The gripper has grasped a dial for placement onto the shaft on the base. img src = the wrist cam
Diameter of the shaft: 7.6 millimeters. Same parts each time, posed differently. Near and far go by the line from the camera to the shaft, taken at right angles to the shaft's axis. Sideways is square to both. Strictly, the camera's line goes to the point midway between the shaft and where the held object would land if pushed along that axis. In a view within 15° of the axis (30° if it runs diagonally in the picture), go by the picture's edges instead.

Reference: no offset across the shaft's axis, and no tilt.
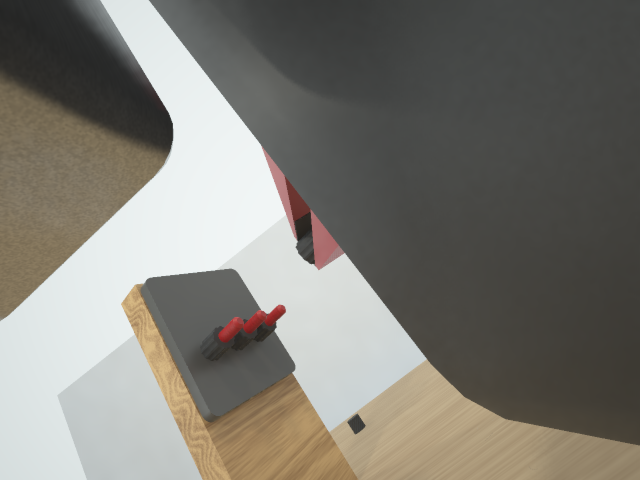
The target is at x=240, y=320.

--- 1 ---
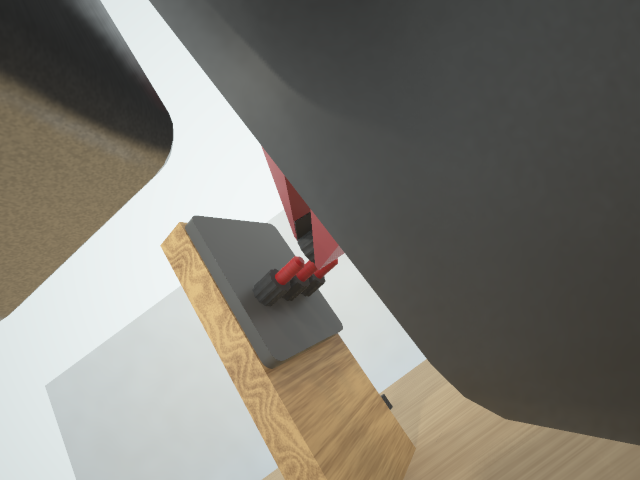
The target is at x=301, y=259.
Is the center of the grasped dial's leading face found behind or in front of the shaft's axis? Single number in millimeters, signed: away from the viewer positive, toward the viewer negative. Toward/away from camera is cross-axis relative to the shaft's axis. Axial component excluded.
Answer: -3.5
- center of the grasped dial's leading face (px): x=306, y=251
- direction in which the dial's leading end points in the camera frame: [-0.78, 0.58, 0.20]

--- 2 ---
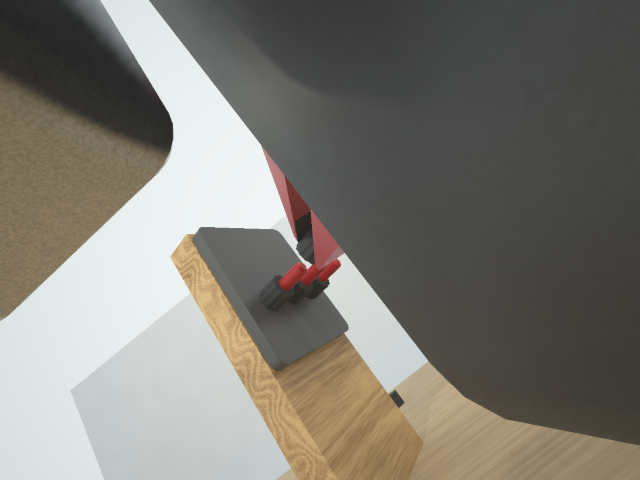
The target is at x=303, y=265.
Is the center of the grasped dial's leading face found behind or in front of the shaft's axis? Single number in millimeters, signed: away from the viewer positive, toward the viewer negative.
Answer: -8.5
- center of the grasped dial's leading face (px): x=307, y=254
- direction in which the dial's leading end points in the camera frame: [-0.62, 0.70, 0.36]

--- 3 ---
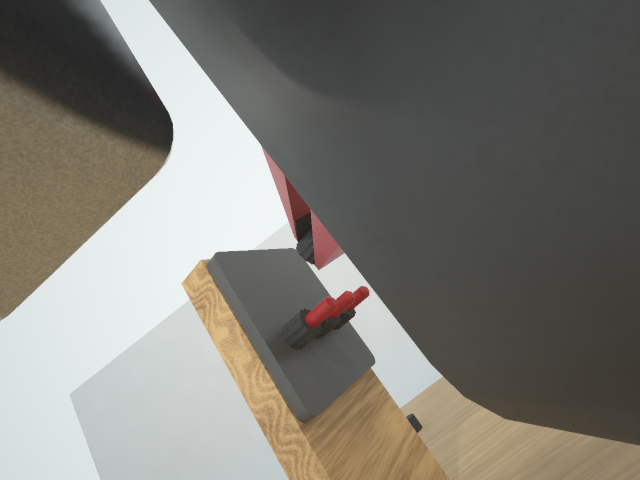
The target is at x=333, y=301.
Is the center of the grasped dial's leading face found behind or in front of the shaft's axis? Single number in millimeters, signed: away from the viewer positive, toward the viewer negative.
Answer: 9.3
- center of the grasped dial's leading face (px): x=307, y=254
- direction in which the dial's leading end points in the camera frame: [-0.62, 0.69, 0.36]

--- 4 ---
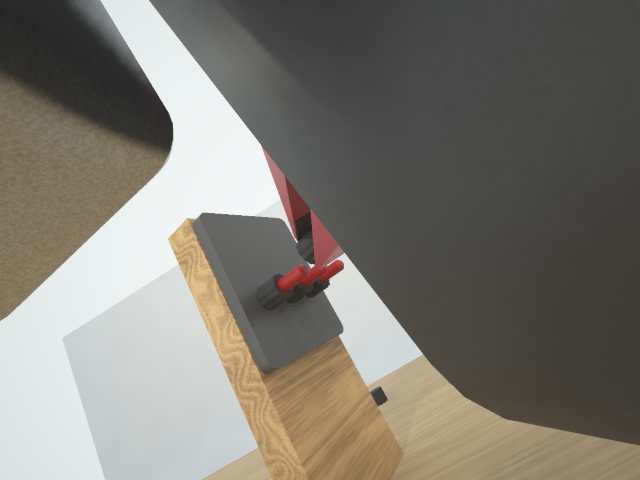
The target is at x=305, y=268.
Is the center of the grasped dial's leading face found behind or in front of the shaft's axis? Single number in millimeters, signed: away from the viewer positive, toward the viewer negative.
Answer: -0.1
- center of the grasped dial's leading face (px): x=307, y=253
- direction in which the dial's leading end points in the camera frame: [-0.65, 0.66, 0.38]

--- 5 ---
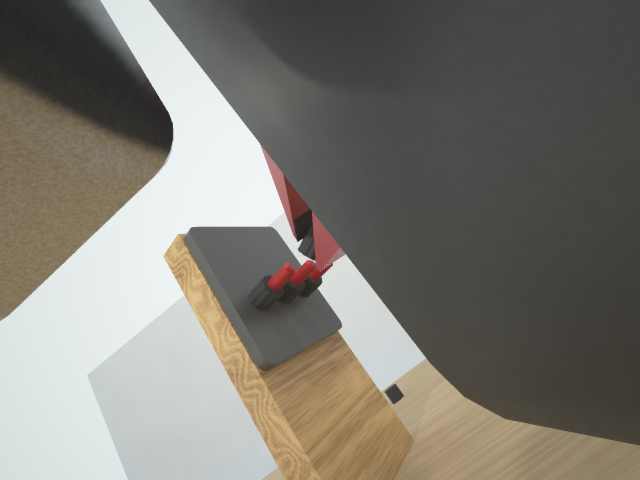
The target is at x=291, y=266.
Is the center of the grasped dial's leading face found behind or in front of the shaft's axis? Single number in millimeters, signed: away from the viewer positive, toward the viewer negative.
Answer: -7.2
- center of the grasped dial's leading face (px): x=310, y=256
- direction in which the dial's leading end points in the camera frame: [-0.46, 0.88, 0.11]

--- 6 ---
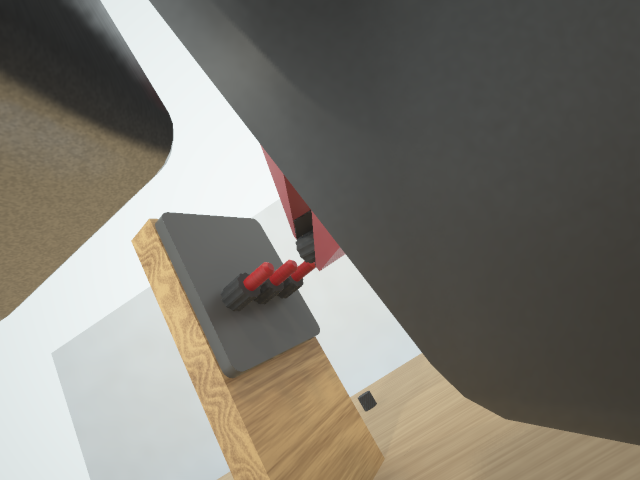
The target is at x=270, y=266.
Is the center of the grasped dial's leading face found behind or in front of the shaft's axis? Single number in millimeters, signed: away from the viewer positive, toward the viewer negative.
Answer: 11.6
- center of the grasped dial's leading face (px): x=305, y=250
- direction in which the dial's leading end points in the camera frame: [-0.79, 0.41, 0.45]

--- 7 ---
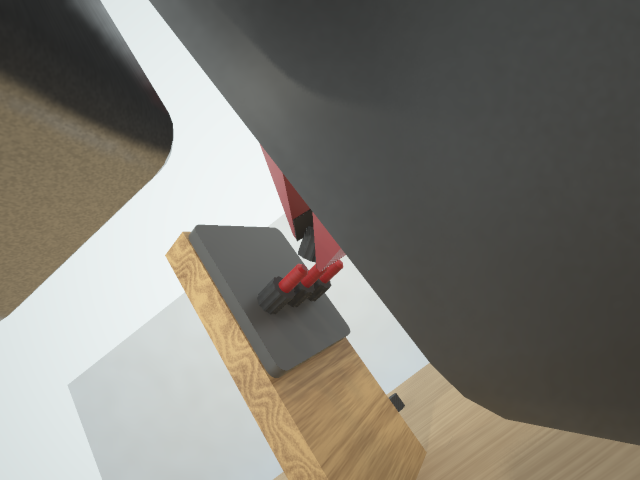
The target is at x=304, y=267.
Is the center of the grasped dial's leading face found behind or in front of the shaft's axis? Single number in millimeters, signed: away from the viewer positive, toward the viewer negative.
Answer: -1.2
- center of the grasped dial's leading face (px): x=311, y=257
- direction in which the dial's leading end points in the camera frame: [-0.33, 0.93, 0.19]
